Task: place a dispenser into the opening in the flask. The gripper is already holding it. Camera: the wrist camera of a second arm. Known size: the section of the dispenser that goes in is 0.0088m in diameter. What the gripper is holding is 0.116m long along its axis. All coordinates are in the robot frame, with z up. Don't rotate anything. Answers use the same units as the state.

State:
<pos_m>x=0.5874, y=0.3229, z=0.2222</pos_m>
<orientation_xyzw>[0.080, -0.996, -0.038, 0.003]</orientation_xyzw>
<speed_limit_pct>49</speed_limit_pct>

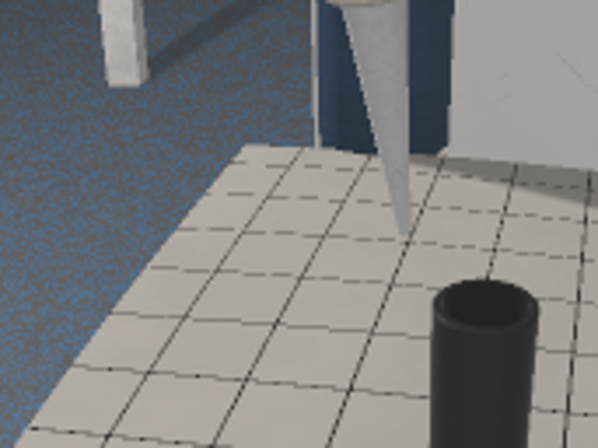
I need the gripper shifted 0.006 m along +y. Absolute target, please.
x=0.5874, y=0.3289, z=0.2222

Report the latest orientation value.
[0.080, -0.996, -0.038, 0.003]

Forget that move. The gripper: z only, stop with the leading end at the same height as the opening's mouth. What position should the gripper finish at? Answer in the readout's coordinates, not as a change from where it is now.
x=0.5874, y=0.3229, z=0.2139
